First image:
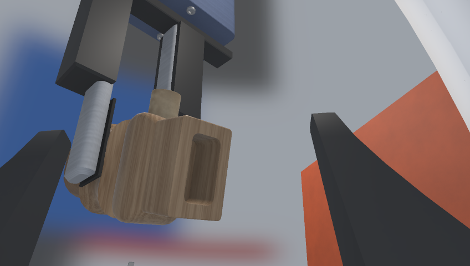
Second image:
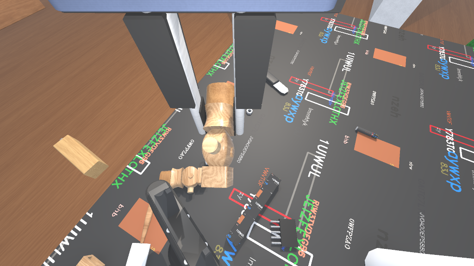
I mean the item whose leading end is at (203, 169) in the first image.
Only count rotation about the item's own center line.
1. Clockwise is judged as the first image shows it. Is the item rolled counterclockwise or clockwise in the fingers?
counterclockwise

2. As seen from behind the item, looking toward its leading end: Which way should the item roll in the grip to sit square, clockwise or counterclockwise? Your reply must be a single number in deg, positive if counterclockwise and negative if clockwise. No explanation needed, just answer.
7

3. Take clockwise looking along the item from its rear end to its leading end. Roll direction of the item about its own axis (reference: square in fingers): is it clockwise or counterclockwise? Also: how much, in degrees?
clockwise, 7 degrees

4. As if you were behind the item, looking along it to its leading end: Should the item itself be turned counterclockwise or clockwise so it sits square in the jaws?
counterclockwise
